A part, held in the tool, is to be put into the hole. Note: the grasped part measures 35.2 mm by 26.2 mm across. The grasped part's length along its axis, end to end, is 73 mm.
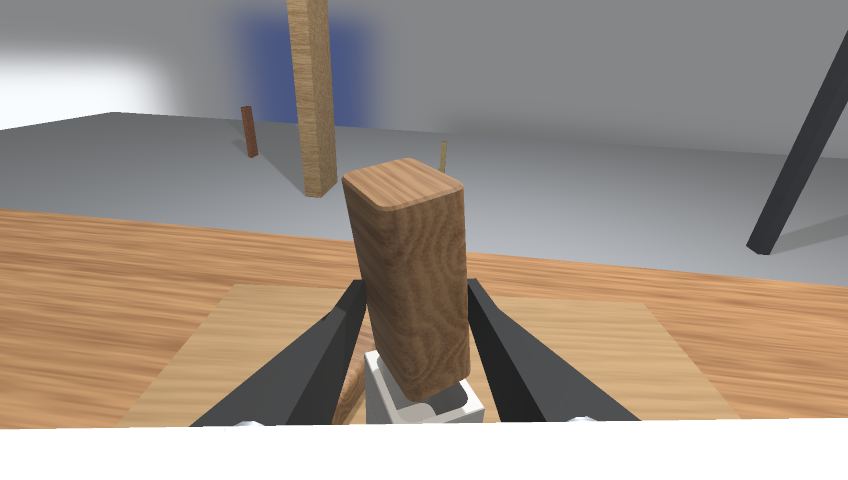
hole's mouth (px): [420, 378]
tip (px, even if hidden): [421, 358]
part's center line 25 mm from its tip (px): [414, 308]
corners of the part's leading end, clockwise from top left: [375, 345], [427, 321], [472, 373], [413, 405]
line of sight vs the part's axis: 43 degrees
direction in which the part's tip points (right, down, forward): [0.09, 0.87, 0.49]
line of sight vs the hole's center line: 44 degrees
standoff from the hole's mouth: 10.3 mm
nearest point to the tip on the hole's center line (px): [421, 358]
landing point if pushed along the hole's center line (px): [419, 378]
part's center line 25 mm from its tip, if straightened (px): [423, 305]

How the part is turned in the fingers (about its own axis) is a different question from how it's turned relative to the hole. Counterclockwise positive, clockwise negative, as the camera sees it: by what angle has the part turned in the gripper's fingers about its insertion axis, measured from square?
28°

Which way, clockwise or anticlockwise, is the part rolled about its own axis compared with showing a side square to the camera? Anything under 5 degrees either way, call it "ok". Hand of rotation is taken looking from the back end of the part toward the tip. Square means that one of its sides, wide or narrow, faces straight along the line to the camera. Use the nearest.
anticlockwise

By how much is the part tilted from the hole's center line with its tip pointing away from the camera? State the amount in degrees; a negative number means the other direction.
4

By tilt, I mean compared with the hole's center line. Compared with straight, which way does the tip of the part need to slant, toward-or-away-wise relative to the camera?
Toward the camera

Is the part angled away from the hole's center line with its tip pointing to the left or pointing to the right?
right

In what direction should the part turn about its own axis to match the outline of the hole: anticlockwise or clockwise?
clockwise

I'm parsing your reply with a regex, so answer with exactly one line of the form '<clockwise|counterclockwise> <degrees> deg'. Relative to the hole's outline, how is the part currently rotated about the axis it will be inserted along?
counterclockwise 6 deg
